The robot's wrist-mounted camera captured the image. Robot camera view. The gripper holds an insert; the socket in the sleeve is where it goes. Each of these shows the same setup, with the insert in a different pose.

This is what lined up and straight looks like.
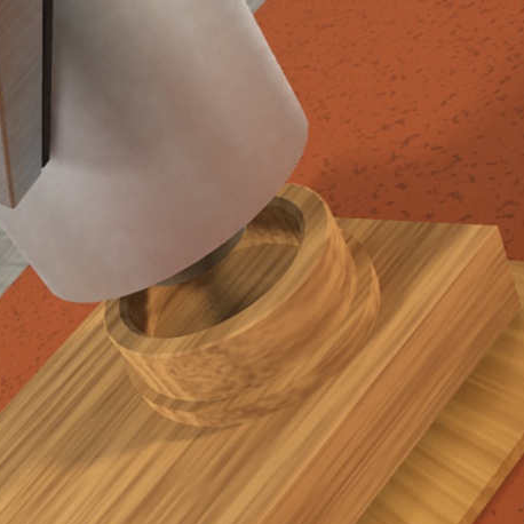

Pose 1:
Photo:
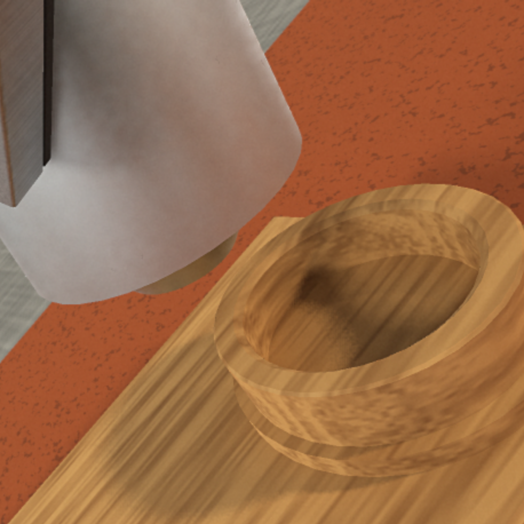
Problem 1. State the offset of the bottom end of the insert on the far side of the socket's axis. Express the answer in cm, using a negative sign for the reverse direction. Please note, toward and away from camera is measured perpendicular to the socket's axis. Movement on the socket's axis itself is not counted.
1.25

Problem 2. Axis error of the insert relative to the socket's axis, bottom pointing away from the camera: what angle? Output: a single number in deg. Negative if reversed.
-1.4

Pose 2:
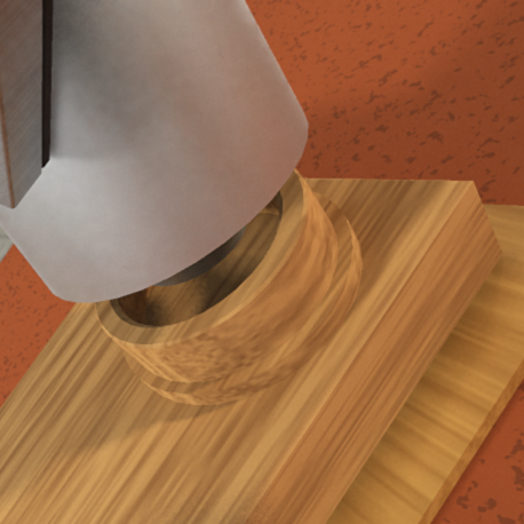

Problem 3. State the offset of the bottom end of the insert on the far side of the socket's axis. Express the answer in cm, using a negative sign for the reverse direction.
-0.26

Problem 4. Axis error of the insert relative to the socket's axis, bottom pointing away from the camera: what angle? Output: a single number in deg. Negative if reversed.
-5.3

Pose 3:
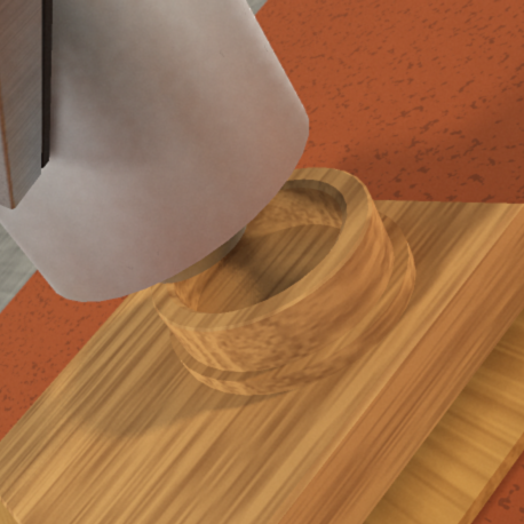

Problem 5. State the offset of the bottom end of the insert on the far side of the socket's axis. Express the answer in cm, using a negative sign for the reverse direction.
-0.68

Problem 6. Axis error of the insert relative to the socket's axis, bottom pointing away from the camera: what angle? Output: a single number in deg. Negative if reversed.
0.0

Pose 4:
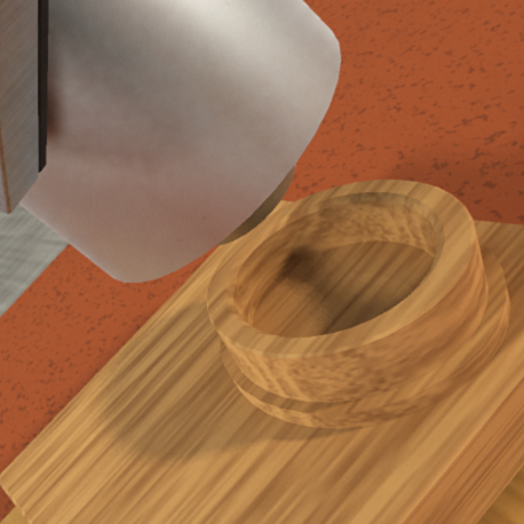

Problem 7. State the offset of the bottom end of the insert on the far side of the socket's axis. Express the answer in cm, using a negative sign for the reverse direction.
0.39

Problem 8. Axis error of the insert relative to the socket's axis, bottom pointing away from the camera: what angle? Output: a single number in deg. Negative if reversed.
2.5

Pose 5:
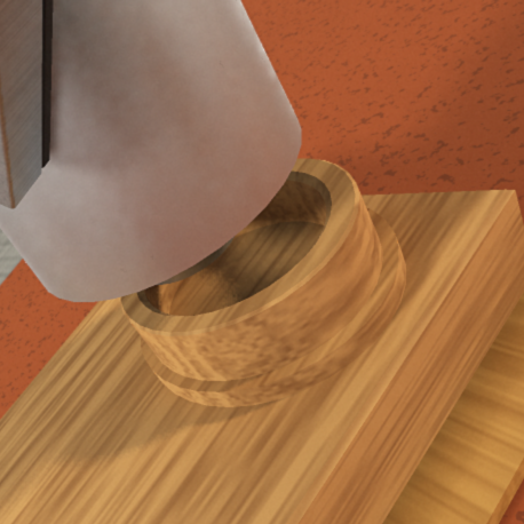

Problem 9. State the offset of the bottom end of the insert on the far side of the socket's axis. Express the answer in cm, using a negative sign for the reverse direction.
0.17

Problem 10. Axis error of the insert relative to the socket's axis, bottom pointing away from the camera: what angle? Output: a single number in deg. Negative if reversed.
1.7

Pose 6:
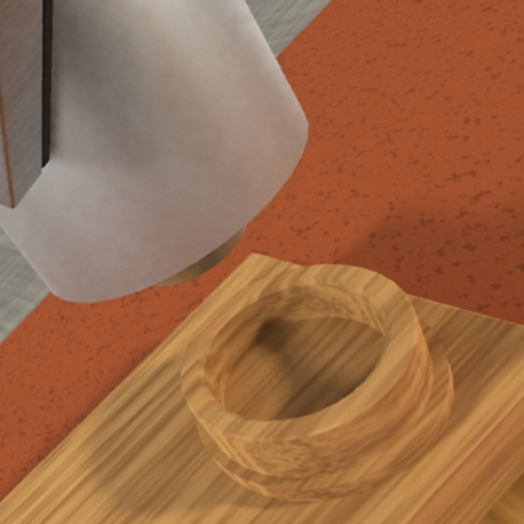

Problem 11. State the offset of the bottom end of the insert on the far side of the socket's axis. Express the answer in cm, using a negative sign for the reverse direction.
0.44

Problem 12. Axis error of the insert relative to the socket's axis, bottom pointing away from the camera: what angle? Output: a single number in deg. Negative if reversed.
-2.0

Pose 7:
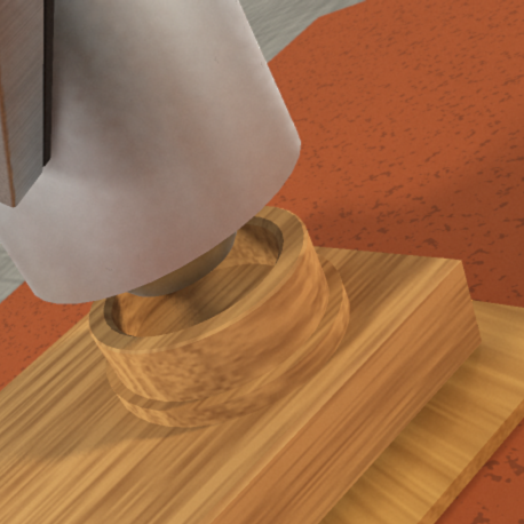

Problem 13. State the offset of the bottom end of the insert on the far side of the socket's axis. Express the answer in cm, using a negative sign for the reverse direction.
-0.55

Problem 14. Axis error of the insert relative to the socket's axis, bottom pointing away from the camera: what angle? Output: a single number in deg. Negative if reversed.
1.0
